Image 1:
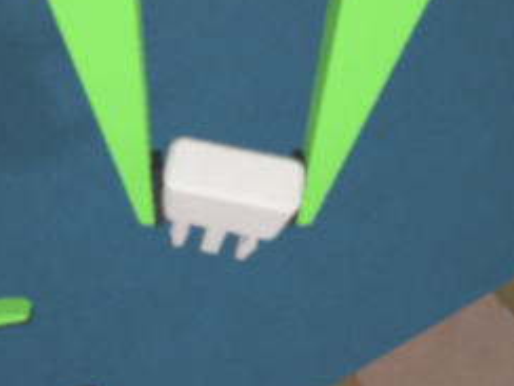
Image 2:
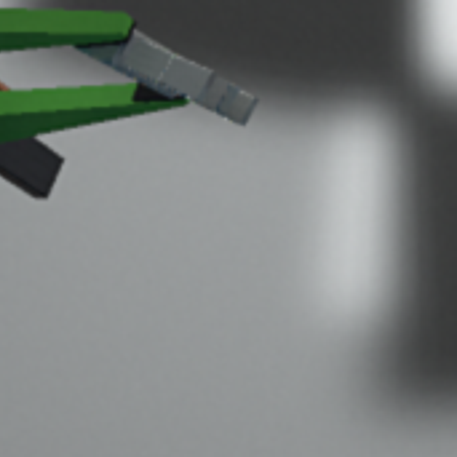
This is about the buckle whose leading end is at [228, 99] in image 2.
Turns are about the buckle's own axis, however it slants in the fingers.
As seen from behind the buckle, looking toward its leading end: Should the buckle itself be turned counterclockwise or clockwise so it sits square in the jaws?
Counterclockwise

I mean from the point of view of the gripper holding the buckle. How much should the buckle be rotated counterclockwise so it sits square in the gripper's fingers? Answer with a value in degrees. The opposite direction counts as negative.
11

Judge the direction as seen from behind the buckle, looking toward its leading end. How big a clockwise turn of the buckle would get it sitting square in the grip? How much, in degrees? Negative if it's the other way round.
-11

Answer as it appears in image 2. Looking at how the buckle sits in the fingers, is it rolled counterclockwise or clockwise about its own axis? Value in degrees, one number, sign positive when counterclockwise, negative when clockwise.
11
